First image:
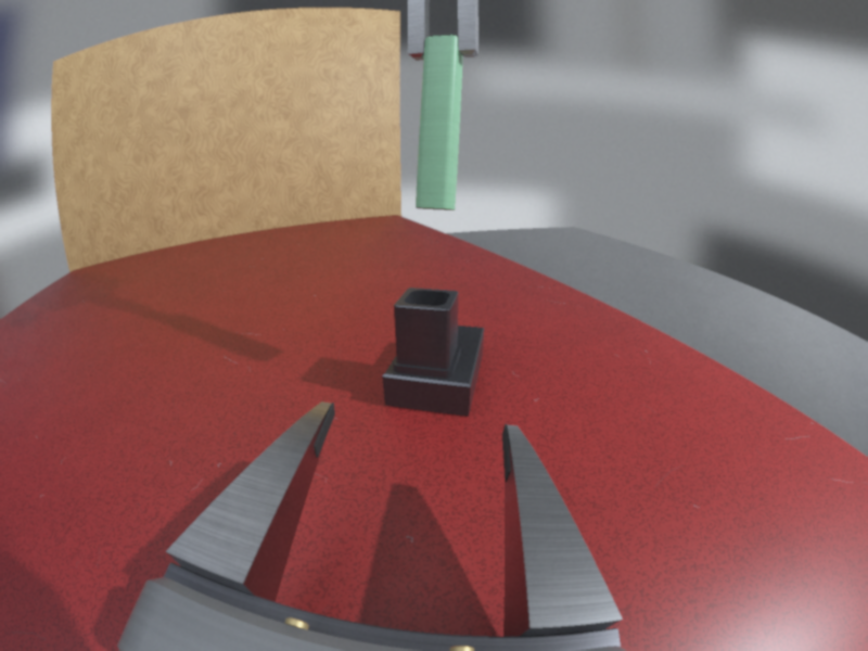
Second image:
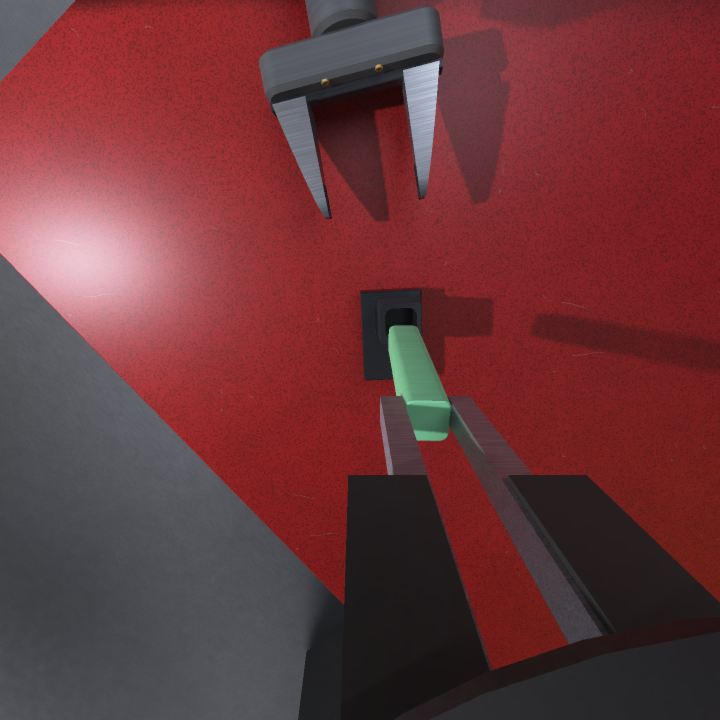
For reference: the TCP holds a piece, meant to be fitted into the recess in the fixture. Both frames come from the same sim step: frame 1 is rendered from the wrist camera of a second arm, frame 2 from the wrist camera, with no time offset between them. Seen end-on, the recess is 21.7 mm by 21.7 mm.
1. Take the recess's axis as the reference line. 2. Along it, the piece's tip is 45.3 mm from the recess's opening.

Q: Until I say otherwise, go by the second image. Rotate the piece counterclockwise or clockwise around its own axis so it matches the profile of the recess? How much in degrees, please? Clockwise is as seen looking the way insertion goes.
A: counterclockwise, 3°
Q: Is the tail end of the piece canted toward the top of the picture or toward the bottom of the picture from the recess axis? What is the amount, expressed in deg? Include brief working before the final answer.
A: Tip at (403, 339)
50 mm back along its center line: (414, 376)
If it were straight, that would be at (416, 361)
The difference has a component of 15.3 px toward the bottom of the picture
At about 2.13 px/mm, that's 15.3 / 2.13 = 7.2 mm
Its tail end leans asin(7.2 / 50) = 8° that way, so its tip points toward the top of the picture
Final answer: down, 8°
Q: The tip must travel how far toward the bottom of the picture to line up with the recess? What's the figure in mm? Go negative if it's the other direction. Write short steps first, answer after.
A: Tip at (403, 339), recess at (401, 323)
Gap along the axis ≈ 45.3 mm
Pushed straight in, it lands at (395, 326)
Its miss has a component of 2.4 px toward the bottom of the picture
Scale that way ≈ 1.44 px/mm
Offset = 2.4 / 1.44 = 1.7 mm
Final answer: -1.7
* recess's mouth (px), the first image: (427, 297)
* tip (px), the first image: (435, 209)
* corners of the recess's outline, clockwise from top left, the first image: (412, 289), (451, 292), (444, 306), (401, 303)
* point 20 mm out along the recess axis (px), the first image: (427, 260)
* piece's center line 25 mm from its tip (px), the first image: (438, 158)
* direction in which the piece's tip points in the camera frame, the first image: [-0.05, 0.96, 0.29]
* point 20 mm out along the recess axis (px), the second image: (404, 329)
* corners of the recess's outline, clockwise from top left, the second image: (384, 308), (416, 307), (417, 338), (385, 340)
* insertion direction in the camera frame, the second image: [0.00, -0.25, 0.97]
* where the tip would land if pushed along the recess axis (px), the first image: (435, 297)
